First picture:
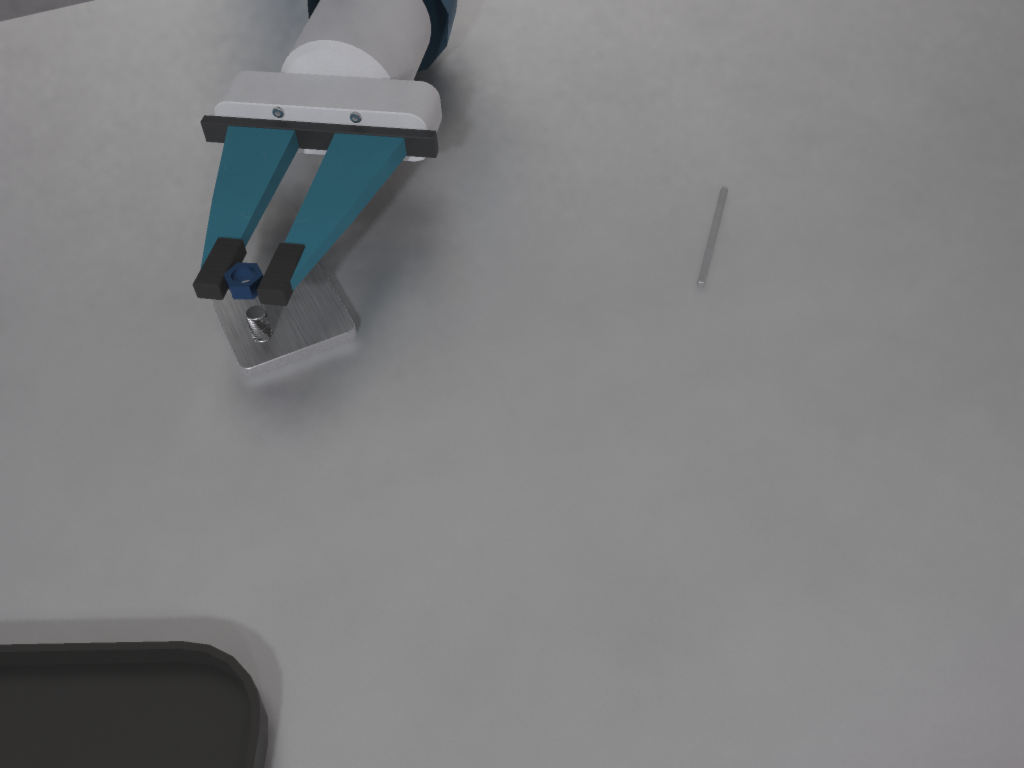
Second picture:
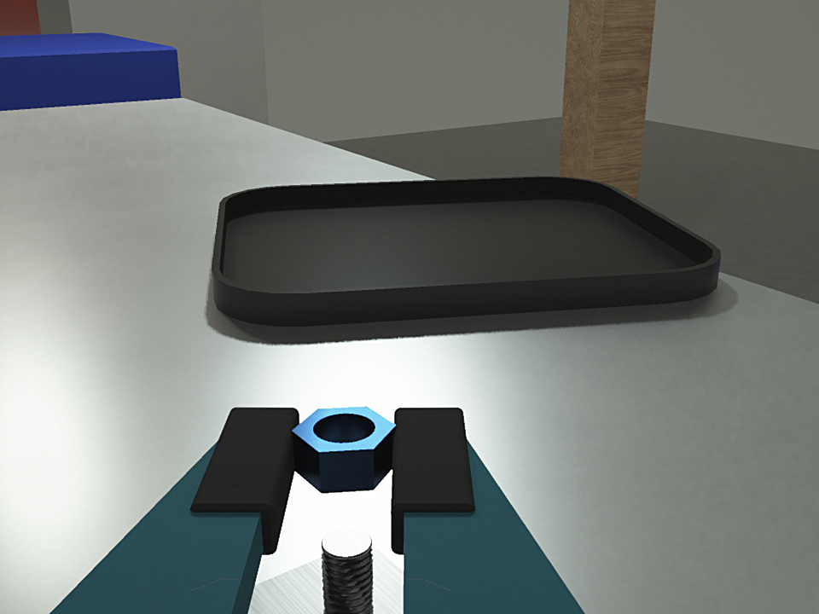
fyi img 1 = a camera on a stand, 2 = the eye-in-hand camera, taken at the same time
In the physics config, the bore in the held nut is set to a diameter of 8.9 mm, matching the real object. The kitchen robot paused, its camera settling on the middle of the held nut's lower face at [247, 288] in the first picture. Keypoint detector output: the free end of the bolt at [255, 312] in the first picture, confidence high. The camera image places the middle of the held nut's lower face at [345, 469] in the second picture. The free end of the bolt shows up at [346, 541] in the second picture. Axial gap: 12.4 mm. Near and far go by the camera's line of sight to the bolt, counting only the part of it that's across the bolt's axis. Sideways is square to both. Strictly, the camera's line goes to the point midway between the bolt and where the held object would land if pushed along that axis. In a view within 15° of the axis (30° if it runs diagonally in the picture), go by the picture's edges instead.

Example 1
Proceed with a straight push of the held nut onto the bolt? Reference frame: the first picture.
Yes. It's lined up and straight, so guide it straight on.
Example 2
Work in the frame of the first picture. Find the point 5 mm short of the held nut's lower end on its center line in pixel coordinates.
[244, 278]
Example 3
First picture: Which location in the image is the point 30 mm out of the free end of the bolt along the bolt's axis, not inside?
[236, 252]
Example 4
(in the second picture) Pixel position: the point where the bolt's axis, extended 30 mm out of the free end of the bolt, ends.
[341, 358]
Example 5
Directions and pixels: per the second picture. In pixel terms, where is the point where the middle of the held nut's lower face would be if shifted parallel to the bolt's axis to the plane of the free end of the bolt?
[347, 541]
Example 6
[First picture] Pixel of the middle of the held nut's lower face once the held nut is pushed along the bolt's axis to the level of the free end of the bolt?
[255, 312]
